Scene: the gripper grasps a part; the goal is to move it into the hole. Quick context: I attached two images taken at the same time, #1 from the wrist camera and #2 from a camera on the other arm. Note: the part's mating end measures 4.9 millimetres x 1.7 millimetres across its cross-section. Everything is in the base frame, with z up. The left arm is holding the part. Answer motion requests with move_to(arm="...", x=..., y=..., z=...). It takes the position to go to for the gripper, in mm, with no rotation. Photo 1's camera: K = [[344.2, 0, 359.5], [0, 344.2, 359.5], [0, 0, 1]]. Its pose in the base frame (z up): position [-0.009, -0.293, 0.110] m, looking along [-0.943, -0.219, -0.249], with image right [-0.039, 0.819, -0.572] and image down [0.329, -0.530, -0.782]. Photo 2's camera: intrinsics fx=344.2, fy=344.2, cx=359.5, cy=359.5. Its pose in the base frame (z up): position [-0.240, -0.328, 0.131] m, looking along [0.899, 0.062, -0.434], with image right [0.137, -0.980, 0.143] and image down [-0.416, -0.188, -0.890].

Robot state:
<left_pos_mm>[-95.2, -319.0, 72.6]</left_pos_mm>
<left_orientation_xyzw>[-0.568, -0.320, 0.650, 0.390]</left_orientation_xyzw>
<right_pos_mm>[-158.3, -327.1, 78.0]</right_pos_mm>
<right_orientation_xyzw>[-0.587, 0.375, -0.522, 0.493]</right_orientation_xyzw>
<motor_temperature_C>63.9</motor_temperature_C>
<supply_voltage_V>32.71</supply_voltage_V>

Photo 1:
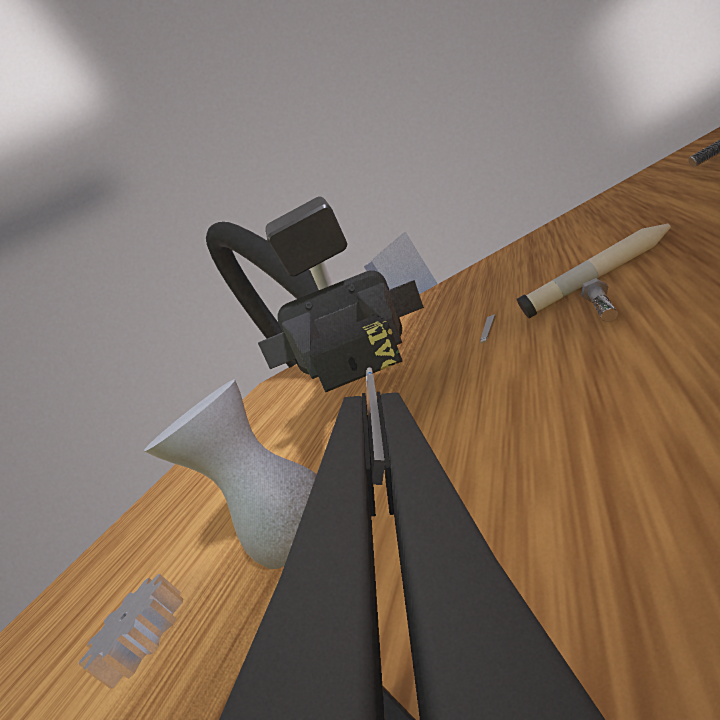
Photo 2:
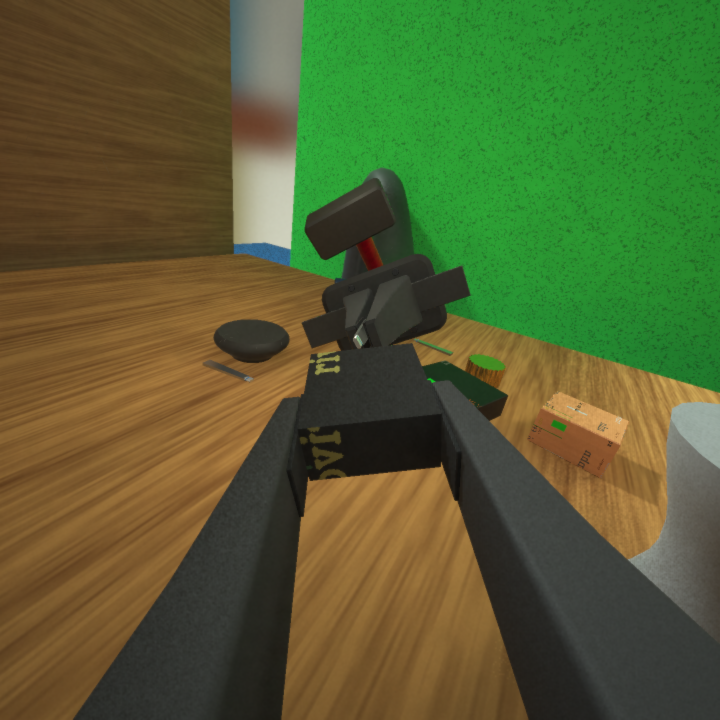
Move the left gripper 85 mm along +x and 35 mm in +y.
move_to(arm="left", x=-10.2, y=-284.0, z=72.6)
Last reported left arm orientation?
[-0.568, -0.320, 0.650, 0.390]
